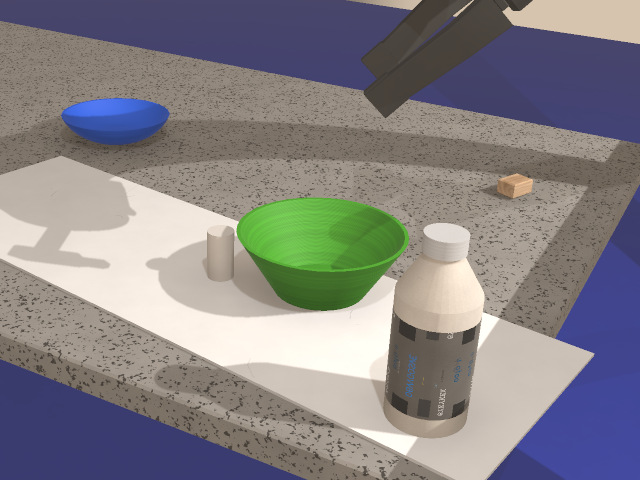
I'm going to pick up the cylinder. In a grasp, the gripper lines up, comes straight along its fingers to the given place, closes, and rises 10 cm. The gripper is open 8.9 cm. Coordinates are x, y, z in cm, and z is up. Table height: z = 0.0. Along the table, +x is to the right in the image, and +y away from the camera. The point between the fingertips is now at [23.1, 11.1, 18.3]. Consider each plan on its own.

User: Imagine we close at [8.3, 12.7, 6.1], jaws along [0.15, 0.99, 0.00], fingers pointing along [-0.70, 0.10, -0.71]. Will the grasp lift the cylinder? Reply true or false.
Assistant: false

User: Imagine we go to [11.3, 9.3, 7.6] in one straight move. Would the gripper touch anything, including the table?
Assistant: No

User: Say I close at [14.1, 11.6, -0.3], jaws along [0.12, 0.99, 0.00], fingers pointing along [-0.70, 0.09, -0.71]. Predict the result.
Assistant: A finger hits the bowl on the way in.

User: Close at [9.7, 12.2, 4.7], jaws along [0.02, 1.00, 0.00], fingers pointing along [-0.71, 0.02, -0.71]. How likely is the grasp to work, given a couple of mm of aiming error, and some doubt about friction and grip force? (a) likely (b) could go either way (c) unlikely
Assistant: a

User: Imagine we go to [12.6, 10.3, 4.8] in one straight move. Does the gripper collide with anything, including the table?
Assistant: Yes.

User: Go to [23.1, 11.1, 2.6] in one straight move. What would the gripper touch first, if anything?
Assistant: The bowl

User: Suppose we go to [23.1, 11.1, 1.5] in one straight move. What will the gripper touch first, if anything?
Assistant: The bowl
